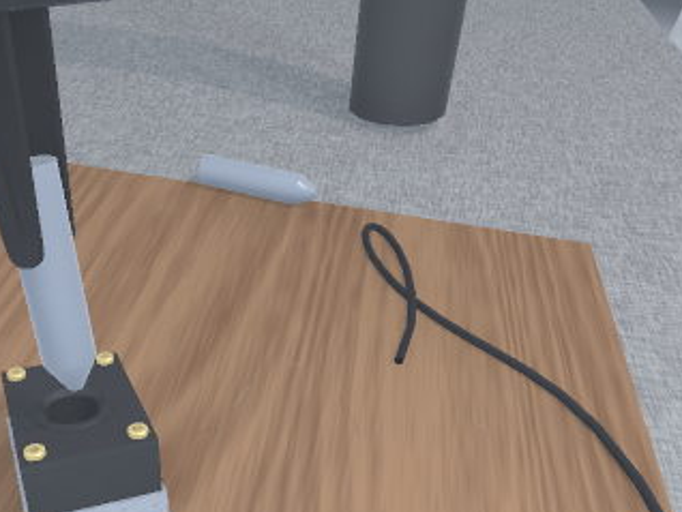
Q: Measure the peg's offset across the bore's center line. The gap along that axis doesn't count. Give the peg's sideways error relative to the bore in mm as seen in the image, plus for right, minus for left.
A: +2.2 mm

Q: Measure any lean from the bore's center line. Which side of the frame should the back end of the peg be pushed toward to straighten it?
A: Right

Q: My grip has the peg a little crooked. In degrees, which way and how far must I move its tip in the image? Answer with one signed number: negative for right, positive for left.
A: 4°

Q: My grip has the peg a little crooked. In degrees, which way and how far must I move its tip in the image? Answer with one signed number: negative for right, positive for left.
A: 4°

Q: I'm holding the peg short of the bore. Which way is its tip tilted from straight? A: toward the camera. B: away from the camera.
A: A

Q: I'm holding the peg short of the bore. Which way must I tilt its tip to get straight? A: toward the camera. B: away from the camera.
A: B

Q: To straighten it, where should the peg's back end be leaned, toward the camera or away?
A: It should be leaned toward the camera.

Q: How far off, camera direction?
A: 14.5 mm too close to the camera.

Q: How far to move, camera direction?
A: 14.5 mm away from the camera.
